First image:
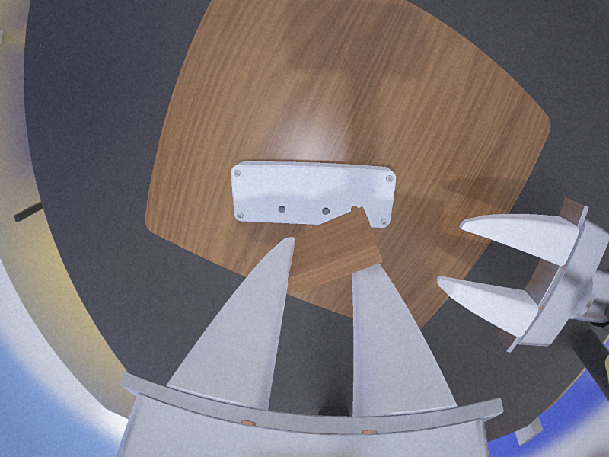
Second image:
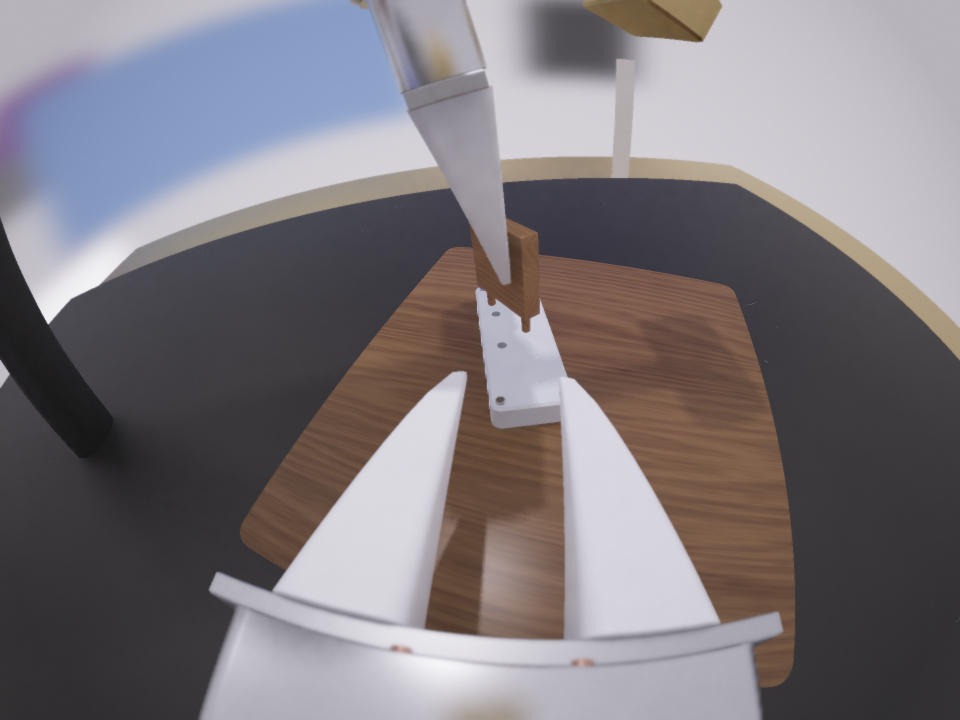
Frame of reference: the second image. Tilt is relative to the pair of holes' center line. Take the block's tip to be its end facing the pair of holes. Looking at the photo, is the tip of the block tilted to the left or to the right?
To the right.

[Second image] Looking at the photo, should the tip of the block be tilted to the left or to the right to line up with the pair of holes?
To the left.

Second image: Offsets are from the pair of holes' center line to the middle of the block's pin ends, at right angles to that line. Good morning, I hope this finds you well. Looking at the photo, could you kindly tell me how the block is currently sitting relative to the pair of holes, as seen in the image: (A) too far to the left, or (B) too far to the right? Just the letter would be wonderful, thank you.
B

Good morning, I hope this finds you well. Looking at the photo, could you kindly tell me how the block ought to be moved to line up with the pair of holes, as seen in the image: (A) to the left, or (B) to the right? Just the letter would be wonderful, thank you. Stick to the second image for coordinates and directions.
A

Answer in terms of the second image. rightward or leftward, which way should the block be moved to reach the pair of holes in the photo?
leftward

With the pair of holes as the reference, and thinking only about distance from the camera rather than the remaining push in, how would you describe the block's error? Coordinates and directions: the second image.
Closer to the camera than the target

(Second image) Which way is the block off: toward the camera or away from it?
Toward the camera, 19.1 mm.

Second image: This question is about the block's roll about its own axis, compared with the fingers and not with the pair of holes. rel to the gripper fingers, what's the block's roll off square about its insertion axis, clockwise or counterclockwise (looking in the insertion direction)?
counterclockwise

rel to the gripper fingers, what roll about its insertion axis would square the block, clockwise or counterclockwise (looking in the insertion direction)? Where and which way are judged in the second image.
clockwise

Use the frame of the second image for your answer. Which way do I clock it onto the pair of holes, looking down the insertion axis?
Clockwise

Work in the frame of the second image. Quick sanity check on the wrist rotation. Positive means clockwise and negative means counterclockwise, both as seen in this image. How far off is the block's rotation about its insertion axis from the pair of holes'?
-28°
